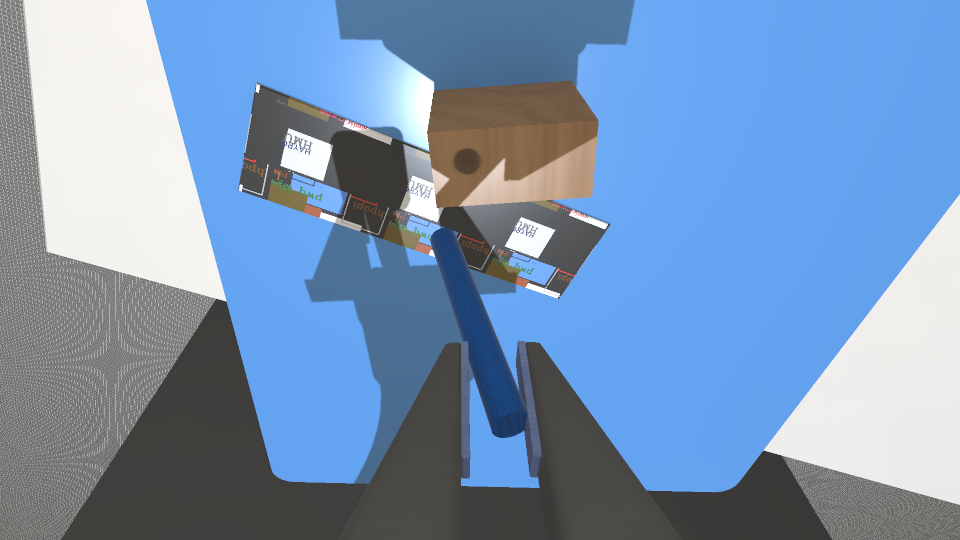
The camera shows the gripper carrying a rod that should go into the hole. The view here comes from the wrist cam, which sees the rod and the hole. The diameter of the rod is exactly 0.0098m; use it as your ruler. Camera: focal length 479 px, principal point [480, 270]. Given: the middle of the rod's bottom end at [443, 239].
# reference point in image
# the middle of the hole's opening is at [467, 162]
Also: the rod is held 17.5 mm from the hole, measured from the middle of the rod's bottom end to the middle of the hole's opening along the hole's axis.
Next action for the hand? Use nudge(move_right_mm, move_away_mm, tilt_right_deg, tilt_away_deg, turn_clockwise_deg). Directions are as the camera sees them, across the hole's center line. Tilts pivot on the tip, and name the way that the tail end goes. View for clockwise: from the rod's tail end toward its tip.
nudge(8.4, -23.0, -13, -1, 0)
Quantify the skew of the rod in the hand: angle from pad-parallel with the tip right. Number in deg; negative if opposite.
-13
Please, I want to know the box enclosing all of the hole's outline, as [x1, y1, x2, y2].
[453, 149, 480, 175]
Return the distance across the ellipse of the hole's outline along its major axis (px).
27 px
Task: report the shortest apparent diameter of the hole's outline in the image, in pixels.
25 px
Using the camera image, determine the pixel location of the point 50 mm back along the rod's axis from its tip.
[477, 331]
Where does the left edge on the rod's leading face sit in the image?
[430, 240]
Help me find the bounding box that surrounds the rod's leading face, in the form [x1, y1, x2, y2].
[430, 228, 456, 250]
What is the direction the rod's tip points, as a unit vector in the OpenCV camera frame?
[-0.26, -0.59, 0.76]
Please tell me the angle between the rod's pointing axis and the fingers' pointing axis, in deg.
13°
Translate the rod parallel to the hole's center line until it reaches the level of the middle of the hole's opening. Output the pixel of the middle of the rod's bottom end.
[444, 215]
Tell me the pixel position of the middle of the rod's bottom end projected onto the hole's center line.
[467, 183]
